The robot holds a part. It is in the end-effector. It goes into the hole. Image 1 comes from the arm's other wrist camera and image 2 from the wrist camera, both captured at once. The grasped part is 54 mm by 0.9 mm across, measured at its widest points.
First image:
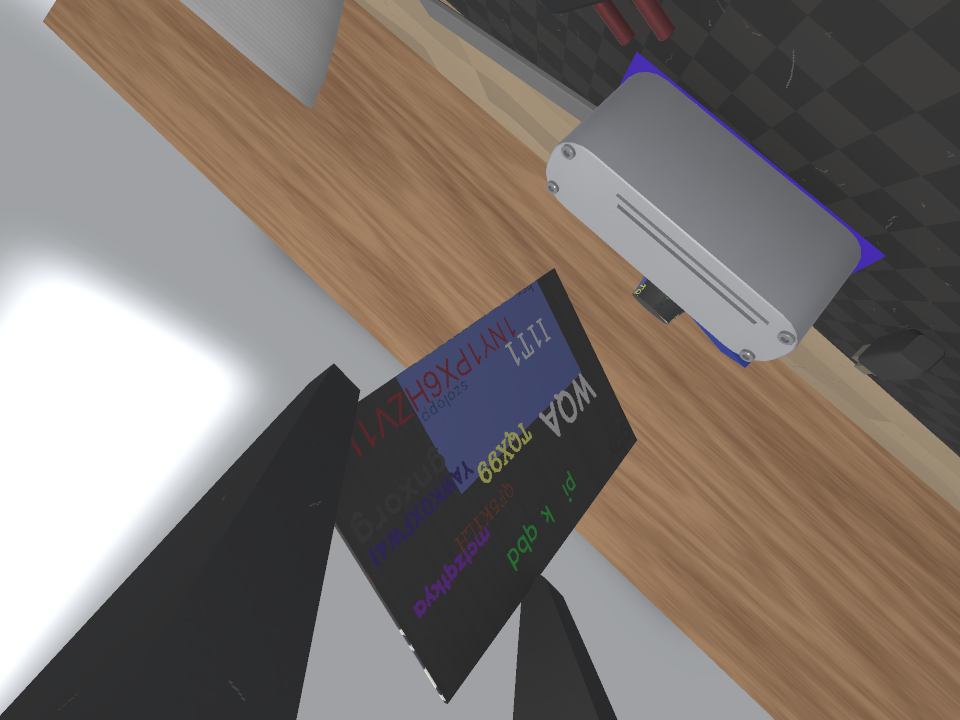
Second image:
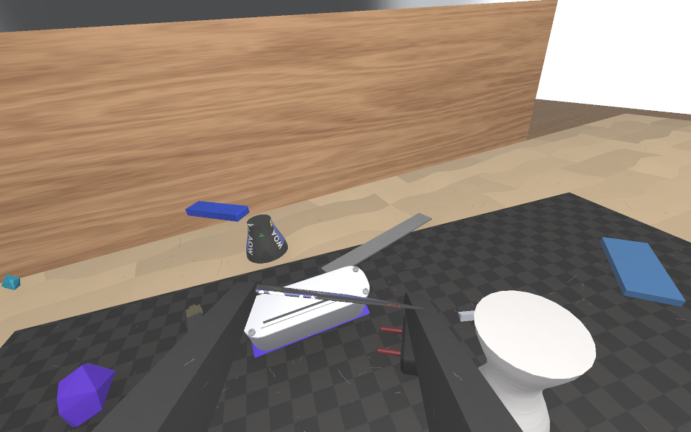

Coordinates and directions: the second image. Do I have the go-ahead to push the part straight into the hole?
Not yet. Tilt the part's tail end 8° to the left and 27° away from the viewer, pivoting on its tip. Roll it 24° anticlockwise, as seen from its tail end. Shift the part 2.8 mm to the left and 5.1 mm away from the viewer. Then slide it straight in.
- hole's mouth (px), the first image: [685, 263]
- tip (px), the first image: [596, 357]
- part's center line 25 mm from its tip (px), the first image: [550, 402]
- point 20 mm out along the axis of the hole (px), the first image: [647, 307]
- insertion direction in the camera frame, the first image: [0.67, -0.69, 0.27]
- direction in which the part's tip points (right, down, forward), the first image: [0.59, -0.45, 0.67]
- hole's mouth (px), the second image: [301, 309]
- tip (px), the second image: [303, 290]
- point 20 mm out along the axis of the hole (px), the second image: [299, 298]
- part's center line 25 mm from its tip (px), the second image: [310, 292]
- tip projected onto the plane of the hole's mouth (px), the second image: [306, 315]
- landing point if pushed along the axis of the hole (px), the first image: [689, 251]
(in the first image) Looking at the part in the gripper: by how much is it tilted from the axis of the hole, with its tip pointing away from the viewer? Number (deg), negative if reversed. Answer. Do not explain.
+28
